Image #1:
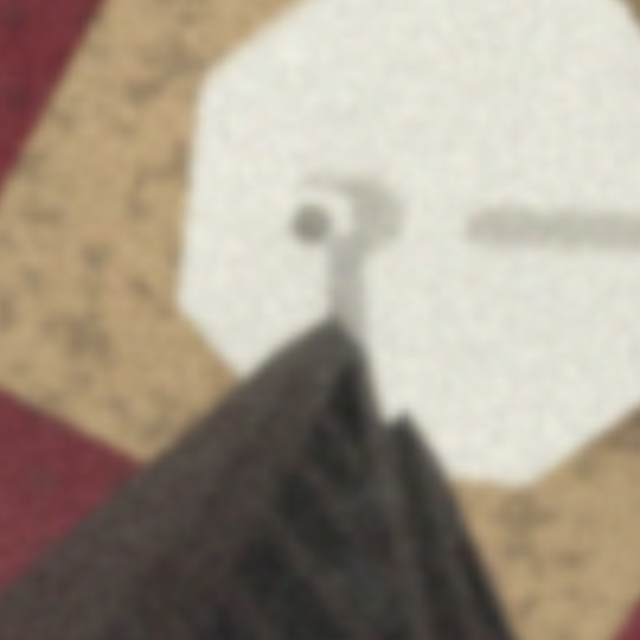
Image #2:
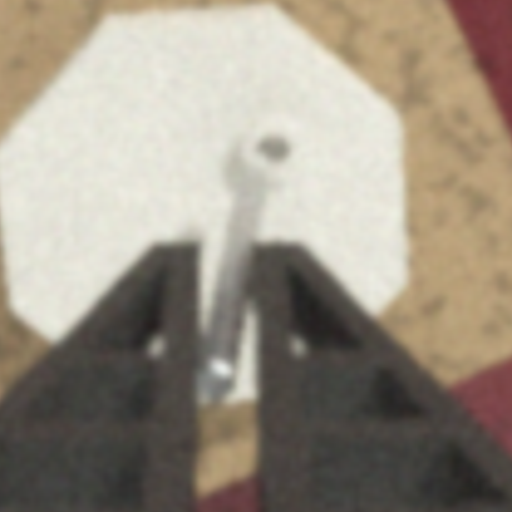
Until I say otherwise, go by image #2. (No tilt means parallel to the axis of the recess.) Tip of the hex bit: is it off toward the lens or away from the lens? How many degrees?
Away from the lens, 2°
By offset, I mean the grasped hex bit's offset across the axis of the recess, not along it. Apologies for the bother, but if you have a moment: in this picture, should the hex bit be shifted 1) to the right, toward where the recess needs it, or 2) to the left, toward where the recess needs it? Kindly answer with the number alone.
1
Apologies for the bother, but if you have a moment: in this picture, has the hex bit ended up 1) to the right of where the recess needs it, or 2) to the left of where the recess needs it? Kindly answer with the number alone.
2
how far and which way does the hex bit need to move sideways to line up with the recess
2 mm right
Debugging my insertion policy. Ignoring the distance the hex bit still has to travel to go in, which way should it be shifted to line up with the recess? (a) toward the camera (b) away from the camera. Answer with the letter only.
a
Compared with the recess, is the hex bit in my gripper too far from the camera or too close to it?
It's too far from the camera.
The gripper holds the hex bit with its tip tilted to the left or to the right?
The tip is tilted to the right.
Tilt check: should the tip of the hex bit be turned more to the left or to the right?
left
